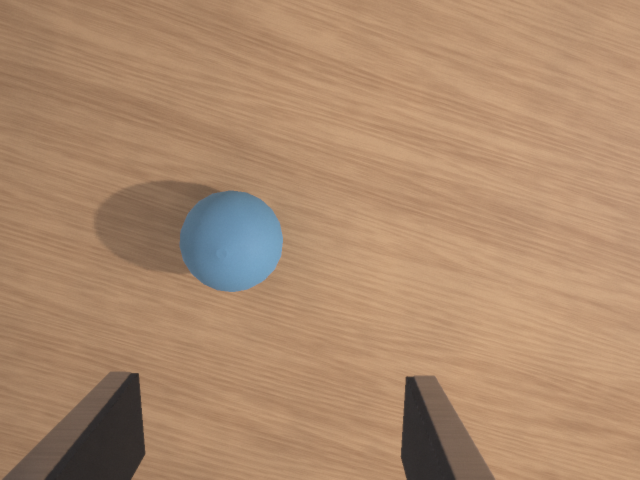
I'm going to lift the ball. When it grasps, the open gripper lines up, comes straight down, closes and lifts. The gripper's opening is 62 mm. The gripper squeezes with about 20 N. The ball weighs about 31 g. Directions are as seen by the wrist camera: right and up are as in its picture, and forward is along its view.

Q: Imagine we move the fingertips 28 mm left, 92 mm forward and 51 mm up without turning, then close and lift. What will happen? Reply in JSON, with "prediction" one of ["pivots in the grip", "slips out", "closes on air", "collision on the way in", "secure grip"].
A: {"prediction": "secure grip"}
